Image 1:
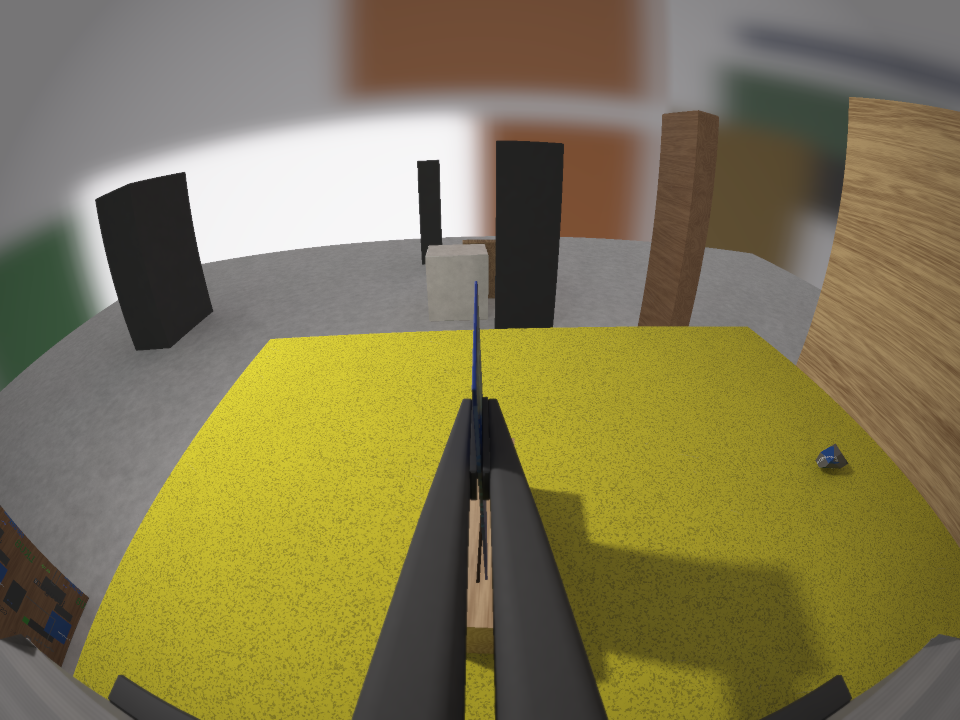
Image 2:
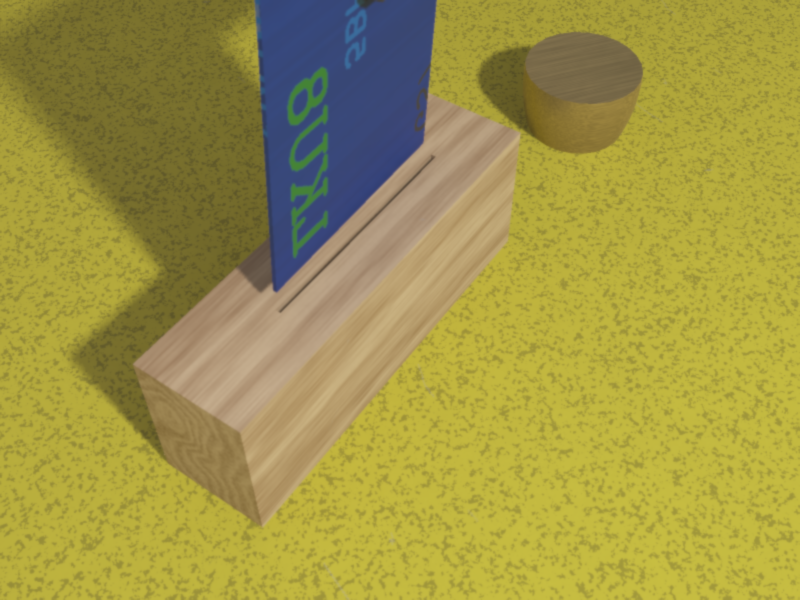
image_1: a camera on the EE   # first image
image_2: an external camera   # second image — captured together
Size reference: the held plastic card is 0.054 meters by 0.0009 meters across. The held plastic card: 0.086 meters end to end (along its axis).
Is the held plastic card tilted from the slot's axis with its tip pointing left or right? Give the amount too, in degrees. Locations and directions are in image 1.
right, 2°
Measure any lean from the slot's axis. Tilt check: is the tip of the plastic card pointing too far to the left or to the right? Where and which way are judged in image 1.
right
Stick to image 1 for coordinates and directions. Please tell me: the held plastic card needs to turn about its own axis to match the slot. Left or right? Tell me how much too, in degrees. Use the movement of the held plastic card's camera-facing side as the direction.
left, 3°
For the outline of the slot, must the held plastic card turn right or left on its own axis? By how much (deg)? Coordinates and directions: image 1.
left, 3°
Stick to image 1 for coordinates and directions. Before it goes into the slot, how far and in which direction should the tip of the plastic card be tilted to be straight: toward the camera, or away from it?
3° toward the camera
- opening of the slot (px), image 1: (481, 523)
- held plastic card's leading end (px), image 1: (485, 518)
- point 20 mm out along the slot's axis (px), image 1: (481, 492)
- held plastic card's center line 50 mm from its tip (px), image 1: (480, 428)
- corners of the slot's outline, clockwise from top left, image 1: (482, 476), (485, 476), (479, 580), (476, 580)
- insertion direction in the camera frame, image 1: [0.01, 0.86, 0.51]
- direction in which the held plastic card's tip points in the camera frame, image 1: [0.04, 0.83, 0.55]
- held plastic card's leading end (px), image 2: (353, 212)
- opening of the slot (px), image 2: (361, 228)
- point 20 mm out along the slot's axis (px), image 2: (357, 155)
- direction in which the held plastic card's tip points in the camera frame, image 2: [-0.05, 0.66, 0.75]
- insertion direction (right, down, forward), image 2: [0.00, 0.64, 0.77]
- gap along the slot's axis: 3.7 mm
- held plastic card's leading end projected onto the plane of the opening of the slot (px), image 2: (354, 224)
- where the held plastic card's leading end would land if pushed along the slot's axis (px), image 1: (485, 523)
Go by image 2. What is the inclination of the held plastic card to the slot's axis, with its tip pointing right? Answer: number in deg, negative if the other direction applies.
-3
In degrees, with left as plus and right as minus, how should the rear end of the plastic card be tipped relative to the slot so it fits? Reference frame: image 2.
+3°
